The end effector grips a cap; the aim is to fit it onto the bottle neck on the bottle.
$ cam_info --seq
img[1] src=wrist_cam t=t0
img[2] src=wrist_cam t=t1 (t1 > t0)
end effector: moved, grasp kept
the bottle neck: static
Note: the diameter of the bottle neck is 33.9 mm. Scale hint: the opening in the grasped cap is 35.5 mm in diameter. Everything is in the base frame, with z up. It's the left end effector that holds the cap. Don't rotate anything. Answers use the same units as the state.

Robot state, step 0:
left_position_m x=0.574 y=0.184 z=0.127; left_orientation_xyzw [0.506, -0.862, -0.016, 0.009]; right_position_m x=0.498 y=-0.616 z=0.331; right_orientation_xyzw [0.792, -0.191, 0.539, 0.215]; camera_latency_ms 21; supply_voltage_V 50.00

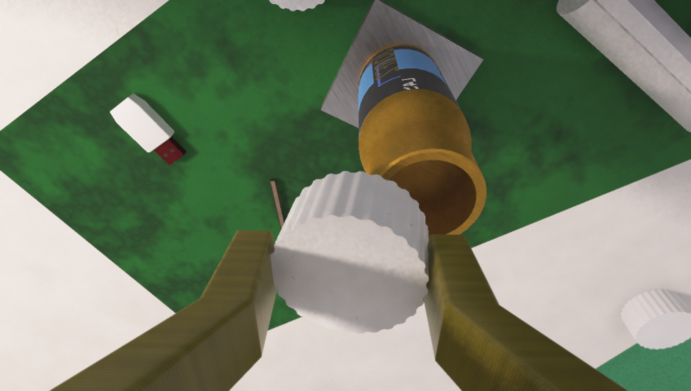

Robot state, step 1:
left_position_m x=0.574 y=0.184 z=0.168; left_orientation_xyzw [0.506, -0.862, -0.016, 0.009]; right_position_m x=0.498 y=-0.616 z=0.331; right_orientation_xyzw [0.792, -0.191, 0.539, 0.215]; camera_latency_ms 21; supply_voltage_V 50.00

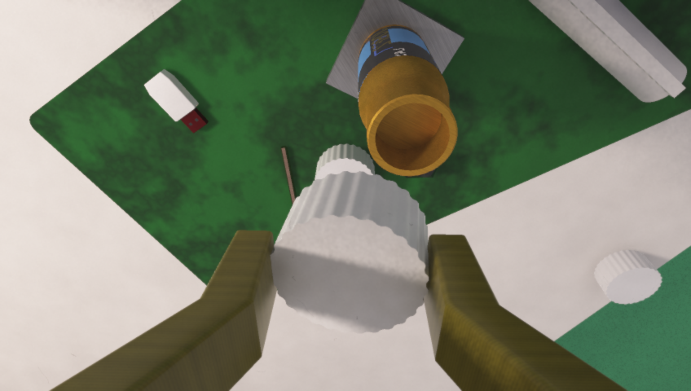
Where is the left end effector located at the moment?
x=0.574 y=0.184 z=0.168
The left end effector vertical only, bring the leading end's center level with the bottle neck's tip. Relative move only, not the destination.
x=0.000 y=0.000 z=-0.048
